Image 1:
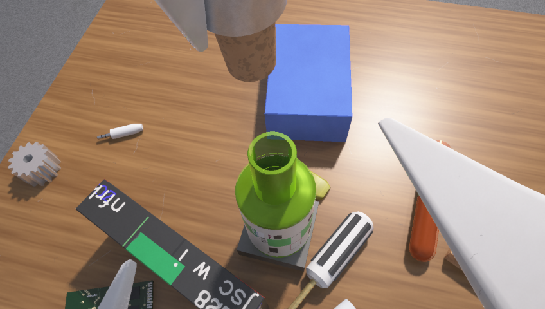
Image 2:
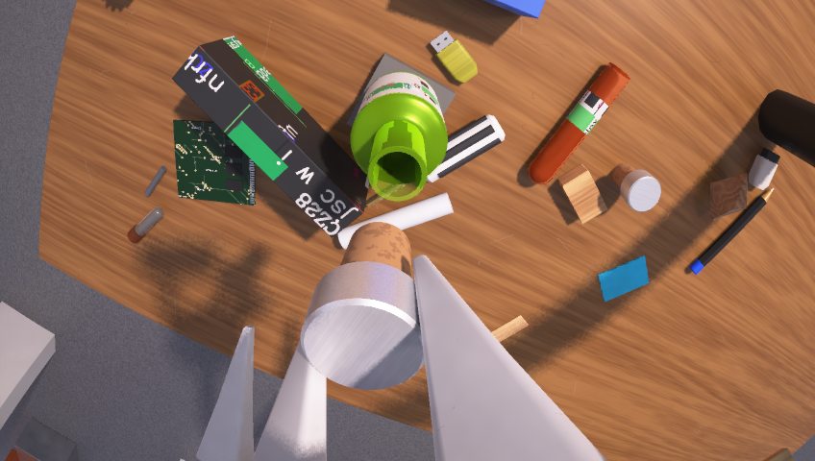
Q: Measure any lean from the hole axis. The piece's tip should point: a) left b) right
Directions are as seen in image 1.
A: a

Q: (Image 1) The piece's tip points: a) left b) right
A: b

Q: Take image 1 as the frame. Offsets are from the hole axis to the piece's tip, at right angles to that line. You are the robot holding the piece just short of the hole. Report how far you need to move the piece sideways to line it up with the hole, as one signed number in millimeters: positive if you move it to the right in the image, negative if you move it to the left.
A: +4 mm

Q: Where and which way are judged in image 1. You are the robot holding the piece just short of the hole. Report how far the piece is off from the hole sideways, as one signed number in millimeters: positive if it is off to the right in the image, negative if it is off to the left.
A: -4 mm

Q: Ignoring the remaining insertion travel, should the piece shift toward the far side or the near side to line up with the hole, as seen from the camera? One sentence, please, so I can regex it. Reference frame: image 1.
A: It should shift toward the near side.

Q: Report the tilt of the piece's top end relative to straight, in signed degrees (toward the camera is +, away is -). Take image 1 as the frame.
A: +2°

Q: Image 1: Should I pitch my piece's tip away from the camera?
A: No.

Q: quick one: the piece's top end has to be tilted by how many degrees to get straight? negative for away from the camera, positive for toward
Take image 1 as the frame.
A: -2°
